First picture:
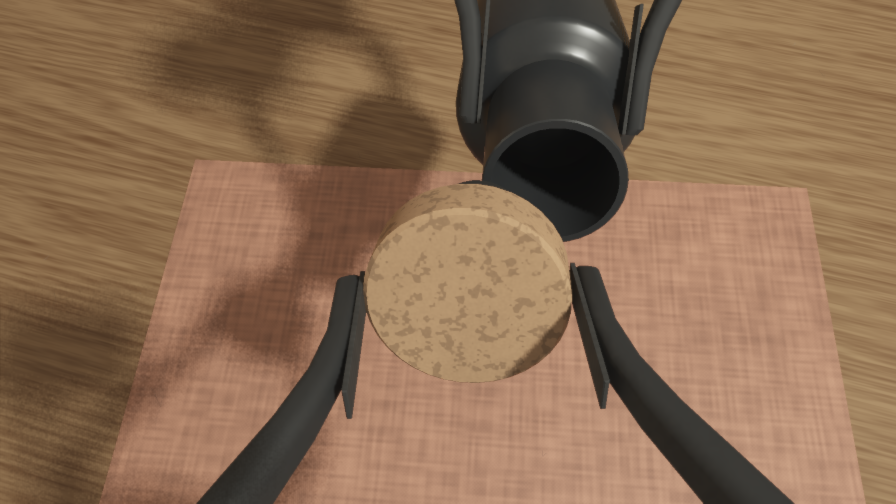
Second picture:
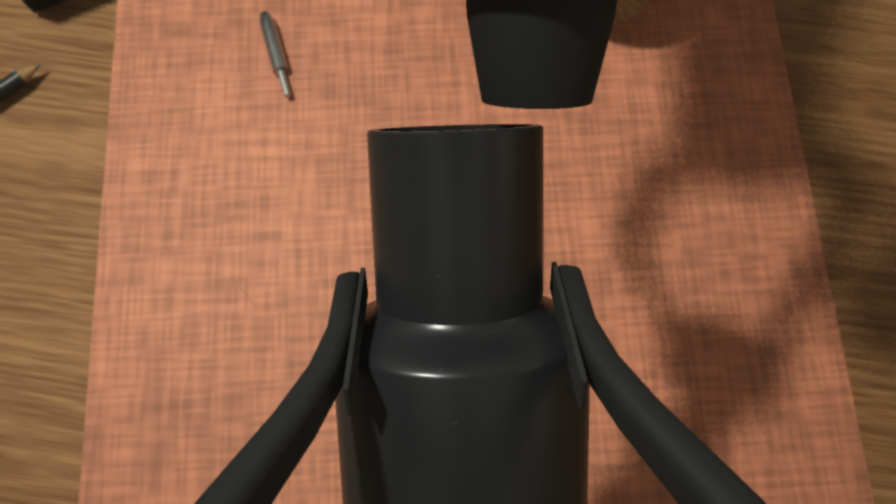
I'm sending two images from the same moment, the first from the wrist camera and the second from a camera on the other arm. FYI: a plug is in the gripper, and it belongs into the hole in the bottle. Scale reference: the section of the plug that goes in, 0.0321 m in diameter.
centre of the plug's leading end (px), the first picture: [477, 223]
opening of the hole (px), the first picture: [554, 185]
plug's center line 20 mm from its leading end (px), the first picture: [471, 262]
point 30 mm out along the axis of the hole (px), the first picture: [559, 257]
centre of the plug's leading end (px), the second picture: [536, 101]
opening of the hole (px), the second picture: [454, 127]
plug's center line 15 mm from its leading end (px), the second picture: [539, 31]
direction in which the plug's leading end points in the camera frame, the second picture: [0.00, 0.94, 0.35]
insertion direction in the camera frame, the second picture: [0.03, 0.98, 0.22]
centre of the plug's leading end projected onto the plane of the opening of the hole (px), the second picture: [536, 123]
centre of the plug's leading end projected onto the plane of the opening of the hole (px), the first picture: [478, 213]

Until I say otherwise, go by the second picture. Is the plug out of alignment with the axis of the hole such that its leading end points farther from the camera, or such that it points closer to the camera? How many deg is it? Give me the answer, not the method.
8 degrees farther

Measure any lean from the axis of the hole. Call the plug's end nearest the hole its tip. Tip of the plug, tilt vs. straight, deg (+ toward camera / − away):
-8°

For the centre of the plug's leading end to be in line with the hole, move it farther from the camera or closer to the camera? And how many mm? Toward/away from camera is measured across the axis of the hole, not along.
11.9 mm closer

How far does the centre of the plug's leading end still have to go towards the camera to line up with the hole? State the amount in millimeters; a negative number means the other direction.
11.9

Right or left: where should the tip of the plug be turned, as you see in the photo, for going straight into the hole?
right

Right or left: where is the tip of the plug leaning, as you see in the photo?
left

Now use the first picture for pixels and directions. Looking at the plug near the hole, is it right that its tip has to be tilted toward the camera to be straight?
Yes

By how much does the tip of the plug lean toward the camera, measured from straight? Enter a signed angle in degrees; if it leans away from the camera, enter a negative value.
-8°
